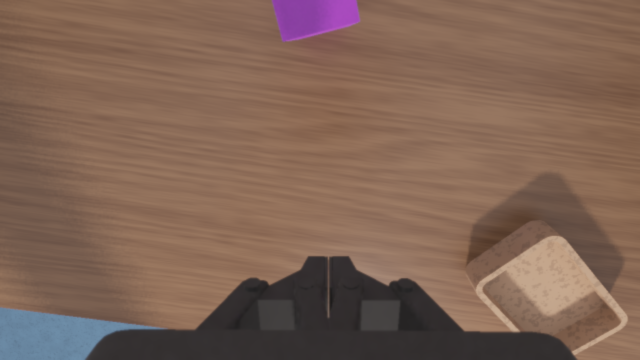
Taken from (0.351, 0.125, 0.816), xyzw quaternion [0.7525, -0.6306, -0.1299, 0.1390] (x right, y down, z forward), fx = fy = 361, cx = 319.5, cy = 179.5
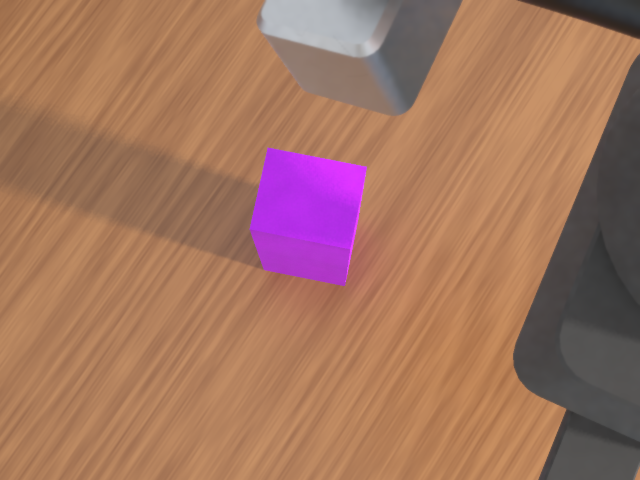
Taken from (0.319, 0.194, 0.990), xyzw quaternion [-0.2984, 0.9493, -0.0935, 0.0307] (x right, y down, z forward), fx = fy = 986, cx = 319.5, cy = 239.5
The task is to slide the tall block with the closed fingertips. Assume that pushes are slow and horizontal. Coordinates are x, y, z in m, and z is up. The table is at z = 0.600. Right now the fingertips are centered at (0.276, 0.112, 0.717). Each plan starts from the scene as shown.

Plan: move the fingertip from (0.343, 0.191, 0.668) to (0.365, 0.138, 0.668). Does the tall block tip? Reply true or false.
true

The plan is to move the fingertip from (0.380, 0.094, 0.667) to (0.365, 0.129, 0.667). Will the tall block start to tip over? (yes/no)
yes
